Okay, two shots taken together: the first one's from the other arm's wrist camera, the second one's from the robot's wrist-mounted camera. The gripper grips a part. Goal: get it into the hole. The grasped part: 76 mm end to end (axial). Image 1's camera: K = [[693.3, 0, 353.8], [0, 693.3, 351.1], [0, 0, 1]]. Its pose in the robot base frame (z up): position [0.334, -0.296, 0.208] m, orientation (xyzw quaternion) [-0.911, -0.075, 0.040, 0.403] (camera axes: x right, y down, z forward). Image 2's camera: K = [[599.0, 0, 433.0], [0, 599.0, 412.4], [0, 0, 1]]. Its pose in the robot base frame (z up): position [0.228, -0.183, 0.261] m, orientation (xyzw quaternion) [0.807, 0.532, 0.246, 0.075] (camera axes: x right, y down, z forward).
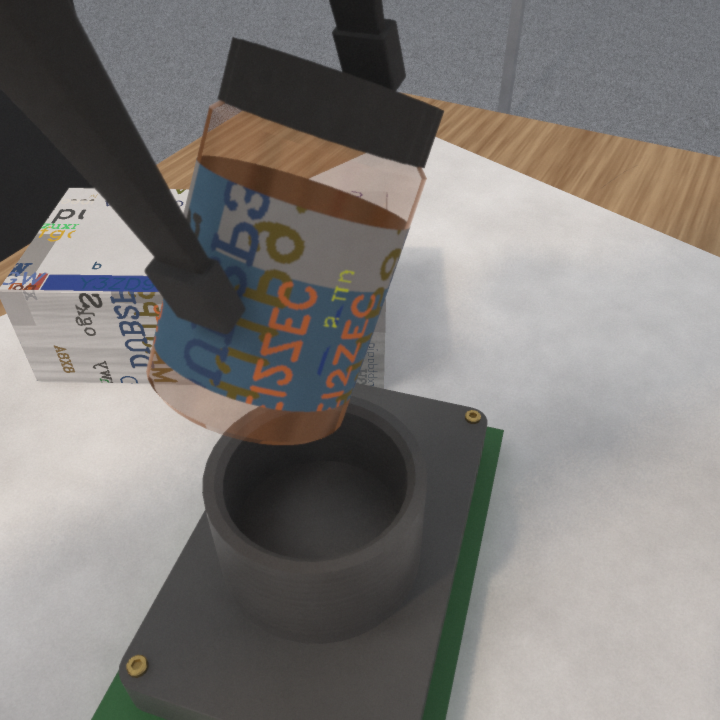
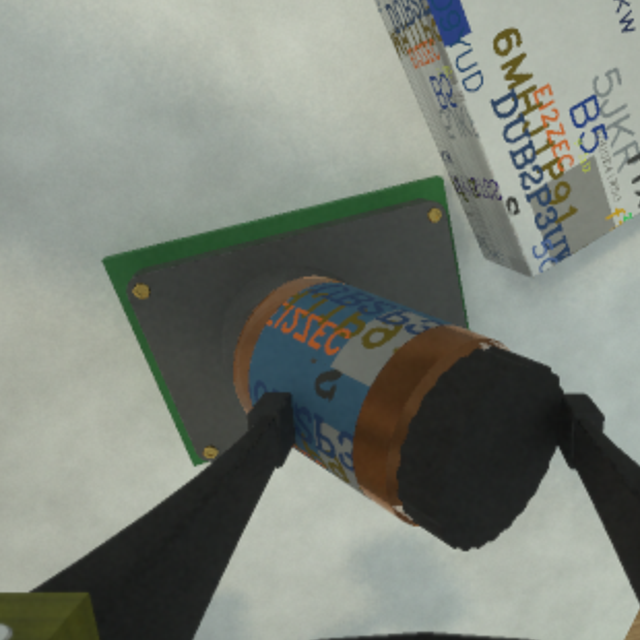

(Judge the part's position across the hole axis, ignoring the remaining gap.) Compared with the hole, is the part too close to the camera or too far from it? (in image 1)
Too far

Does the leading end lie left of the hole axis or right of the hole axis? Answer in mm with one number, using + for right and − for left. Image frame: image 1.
-14.9

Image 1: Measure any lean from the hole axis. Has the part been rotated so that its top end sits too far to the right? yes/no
yes

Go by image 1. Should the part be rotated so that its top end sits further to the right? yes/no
no

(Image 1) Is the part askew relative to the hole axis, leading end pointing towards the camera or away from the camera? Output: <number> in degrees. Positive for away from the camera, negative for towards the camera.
-19
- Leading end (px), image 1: (245, 396)
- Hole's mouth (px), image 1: (315, 472)
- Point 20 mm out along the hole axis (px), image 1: (311, 421)
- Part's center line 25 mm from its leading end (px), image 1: (273, 301)
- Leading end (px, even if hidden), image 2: (302, 355)
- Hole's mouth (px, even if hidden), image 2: (313, 369)
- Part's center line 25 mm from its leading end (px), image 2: (357, 383)
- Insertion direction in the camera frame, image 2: [-0.32, -0.38, 0.87]
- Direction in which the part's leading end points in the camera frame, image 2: [-0.73, -0.37, 0.58]
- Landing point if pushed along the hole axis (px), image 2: (292, 330)
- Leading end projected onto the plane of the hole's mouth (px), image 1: (257, 466)

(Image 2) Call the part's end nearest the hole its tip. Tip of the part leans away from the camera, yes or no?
No

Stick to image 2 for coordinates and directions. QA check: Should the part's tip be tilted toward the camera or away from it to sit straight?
The tip should be tilted 15° away from the camera.
